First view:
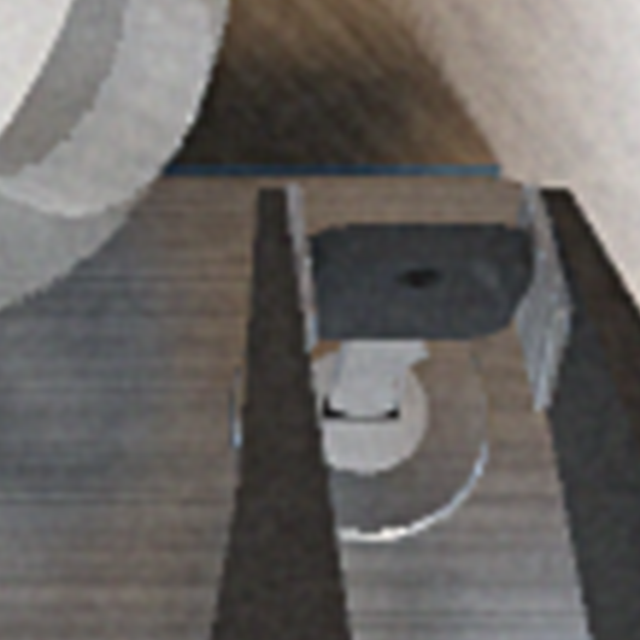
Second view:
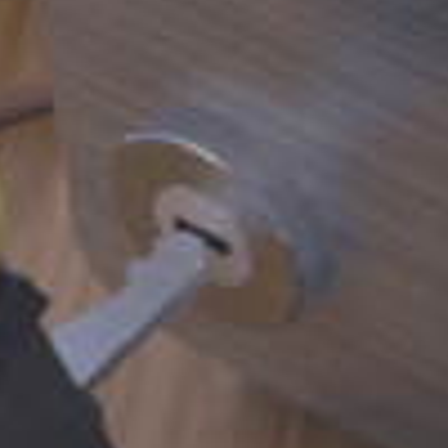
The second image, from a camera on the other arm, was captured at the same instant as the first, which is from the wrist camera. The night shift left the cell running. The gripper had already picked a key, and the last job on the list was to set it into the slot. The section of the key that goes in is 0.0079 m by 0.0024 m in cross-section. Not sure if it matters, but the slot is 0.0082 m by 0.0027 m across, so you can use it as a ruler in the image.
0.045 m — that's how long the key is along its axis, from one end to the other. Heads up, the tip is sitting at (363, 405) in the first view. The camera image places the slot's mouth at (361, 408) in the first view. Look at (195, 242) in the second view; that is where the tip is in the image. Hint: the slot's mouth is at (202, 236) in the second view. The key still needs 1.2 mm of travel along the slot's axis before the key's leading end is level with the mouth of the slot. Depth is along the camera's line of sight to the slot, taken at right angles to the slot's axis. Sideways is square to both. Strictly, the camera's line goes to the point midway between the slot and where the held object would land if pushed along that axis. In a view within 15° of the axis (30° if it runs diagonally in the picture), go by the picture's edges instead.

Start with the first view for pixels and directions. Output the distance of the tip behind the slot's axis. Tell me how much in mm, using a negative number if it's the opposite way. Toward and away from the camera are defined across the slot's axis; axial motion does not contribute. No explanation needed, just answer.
0.0
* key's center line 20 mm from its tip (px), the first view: (388, 341)
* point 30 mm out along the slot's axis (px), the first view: (400, 310)
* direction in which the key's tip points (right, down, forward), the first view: [0.00, 0.43, 0.90]
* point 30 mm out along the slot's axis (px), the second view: (31, 399)
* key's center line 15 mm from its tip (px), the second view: (111, 322)
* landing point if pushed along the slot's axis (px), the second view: (202, 236)
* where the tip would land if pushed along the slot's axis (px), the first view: (362, 409)
